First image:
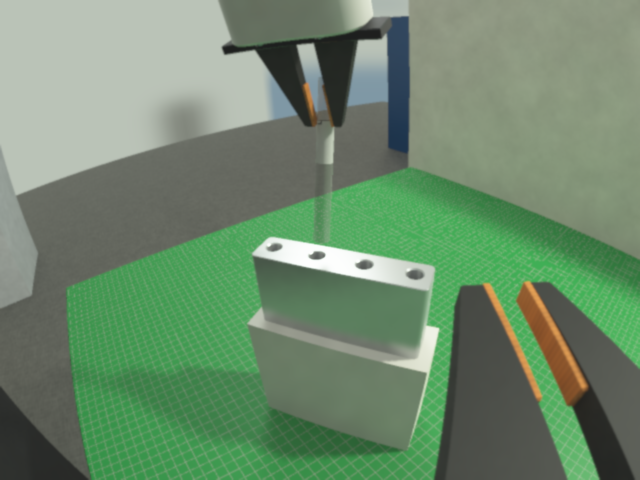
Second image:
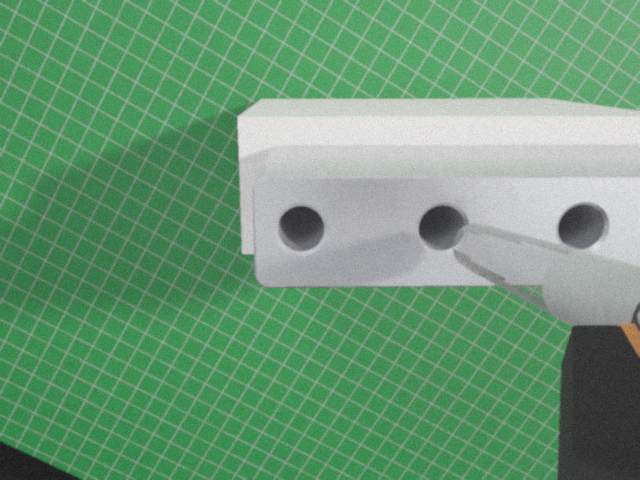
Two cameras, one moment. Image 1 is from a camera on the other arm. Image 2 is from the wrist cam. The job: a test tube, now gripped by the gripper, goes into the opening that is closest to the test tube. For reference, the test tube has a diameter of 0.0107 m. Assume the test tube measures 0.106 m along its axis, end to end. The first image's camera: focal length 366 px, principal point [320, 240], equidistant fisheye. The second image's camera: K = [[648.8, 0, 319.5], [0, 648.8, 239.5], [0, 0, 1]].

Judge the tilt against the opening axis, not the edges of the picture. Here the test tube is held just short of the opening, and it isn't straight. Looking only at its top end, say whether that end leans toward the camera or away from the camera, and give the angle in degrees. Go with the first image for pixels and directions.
Away from the camera, 7°
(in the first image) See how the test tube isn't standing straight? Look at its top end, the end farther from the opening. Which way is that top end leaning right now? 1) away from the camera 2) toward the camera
1
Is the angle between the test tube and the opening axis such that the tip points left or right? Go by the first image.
Left
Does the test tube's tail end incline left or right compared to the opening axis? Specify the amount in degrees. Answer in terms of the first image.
5 degrees right
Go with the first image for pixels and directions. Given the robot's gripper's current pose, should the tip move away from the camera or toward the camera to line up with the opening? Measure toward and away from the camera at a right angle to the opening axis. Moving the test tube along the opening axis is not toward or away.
Away
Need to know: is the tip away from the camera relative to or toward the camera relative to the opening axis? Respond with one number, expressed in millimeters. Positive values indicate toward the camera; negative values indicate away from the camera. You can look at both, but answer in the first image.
3
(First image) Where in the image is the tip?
[321, 240]
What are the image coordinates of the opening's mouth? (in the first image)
[316, 255]
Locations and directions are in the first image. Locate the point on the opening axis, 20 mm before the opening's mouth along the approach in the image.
[315, 230]
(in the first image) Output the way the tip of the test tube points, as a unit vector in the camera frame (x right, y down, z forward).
[-0.03, 0.92, 0.38]
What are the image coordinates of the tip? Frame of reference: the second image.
[474, 246]
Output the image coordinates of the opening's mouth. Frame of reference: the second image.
[442, 229]
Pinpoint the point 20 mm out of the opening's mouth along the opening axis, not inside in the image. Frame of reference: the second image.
[461, 251]
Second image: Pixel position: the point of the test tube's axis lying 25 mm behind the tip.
[512, 261]
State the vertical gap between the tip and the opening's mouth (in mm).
13
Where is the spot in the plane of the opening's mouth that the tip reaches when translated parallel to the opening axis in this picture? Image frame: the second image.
[461, 231]
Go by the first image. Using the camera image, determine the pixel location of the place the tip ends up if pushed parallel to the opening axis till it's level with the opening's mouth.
[322, 257]
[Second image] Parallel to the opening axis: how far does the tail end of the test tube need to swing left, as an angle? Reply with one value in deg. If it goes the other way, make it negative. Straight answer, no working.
1
